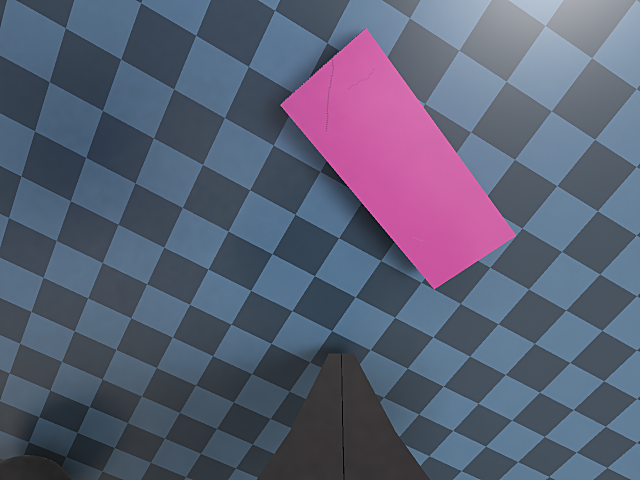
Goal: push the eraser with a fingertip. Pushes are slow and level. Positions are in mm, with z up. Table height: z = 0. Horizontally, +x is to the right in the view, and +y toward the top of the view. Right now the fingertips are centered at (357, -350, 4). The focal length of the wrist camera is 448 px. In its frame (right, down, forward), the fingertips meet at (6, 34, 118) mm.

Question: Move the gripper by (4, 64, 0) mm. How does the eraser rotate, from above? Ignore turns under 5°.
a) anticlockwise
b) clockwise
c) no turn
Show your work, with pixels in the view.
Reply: The push goes from (341, 370) to (367, 121).
In the view, it goes mostly up.
The center of mass is at (400, 166).
The push's line passes left of the center of mass.
Pushing up, left of the center of mass, turns it clockwise.
Answer: b

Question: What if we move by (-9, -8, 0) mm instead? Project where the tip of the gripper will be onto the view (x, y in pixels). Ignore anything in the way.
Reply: (306, 394)

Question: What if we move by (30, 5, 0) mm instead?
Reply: (459, 356)

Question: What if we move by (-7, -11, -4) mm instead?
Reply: (315, 390)

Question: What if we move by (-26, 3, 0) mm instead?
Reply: (243, 359)
